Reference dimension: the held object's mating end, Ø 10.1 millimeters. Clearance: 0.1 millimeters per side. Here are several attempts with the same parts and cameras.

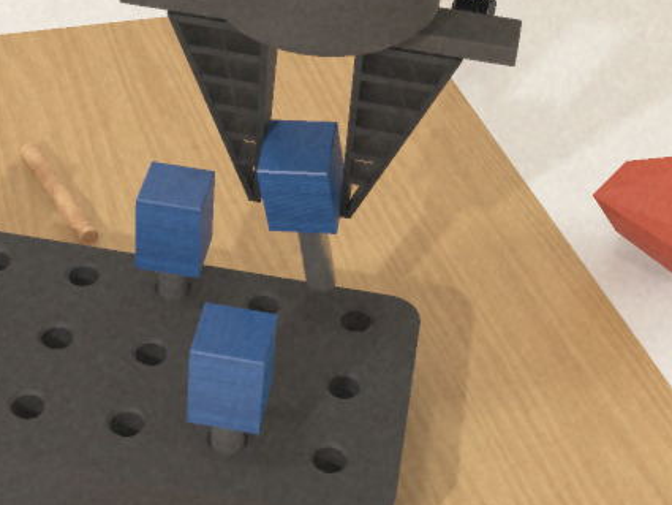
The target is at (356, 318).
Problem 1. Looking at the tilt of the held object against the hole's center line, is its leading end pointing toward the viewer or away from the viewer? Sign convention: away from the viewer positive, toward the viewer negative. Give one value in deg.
13.2

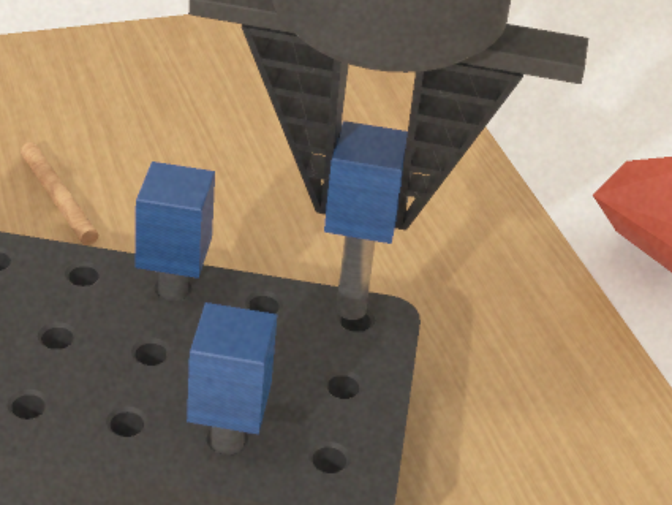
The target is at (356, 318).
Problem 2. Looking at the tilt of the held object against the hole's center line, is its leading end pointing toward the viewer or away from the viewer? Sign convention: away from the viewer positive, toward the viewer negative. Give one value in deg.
0.0

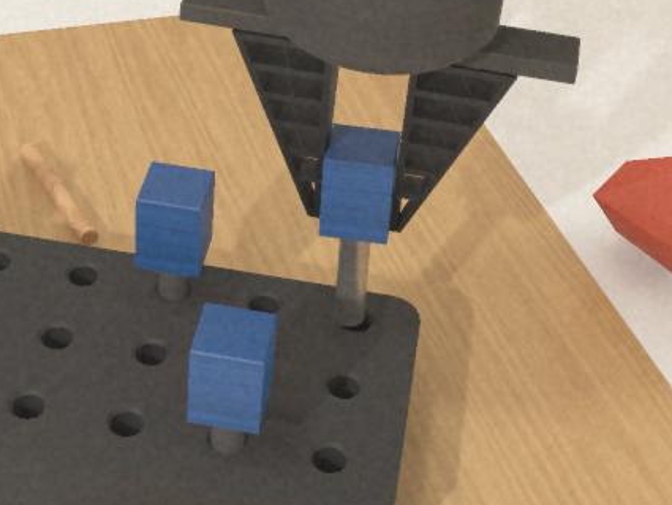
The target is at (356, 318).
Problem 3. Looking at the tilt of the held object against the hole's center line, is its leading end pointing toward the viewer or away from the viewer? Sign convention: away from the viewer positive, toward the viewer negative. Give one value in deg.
-2.7

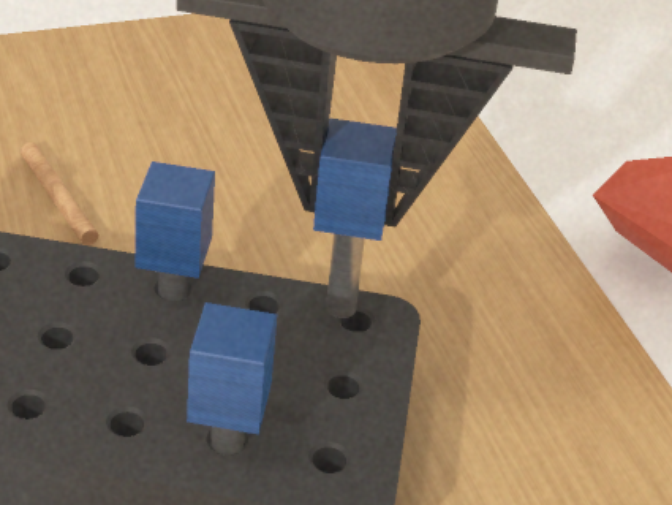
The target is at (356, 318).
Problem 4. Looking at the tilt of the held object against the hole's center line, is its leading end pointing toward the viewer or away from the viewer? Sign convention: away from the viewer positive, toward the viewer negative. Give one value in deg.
-0.2

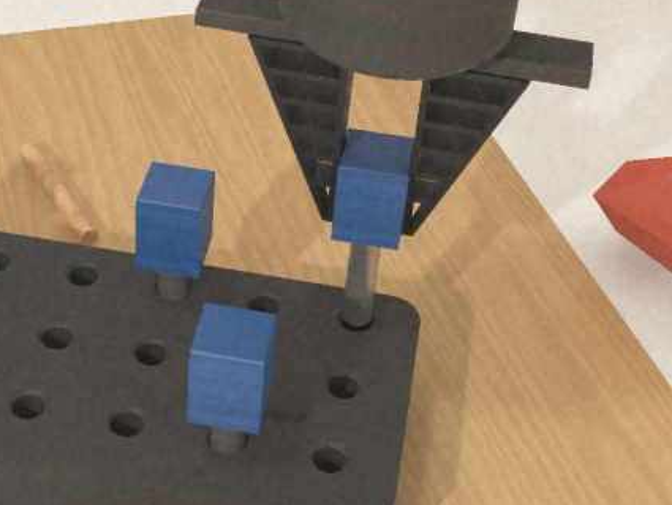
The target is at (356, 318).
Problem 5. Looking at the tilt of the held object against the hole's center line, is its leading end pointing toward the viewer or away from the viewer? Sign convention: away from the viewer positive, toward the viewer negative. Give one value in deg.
0.0

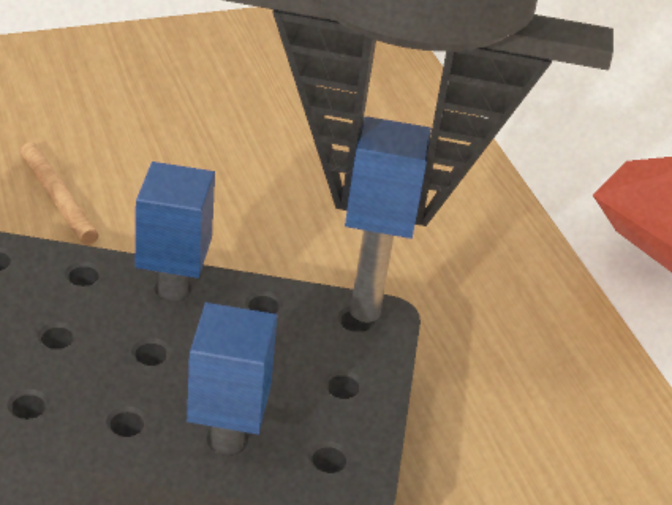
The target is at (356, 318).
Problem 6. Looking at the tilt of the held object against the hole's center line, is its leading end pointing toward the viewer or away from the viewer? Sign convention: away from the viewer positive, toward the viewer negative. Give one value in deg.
-5.1

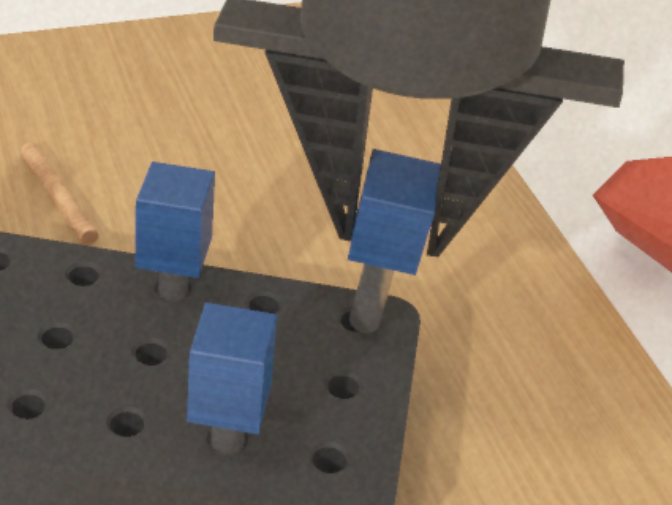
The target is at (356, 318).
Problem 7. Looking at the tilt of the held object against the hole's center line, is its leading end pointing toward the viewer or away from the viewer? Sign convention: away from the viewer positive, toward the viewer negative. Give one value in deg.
8.5

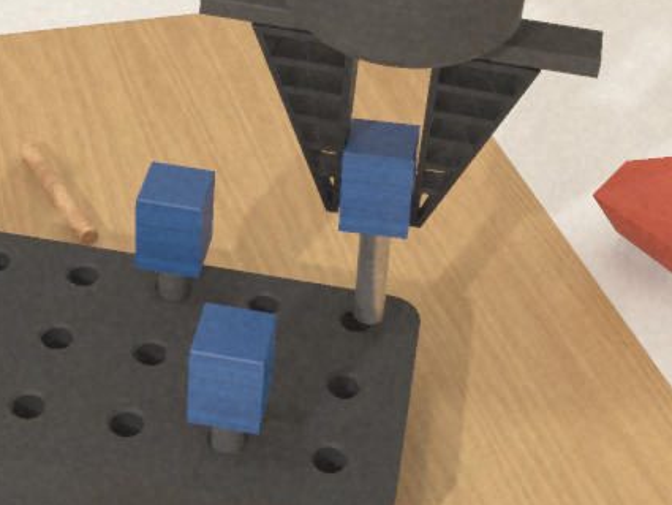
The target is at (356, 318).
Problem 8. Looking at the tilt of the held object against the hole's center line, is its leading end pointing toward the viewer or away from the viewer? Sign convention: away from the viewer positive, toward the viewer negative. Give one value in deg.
-4.0
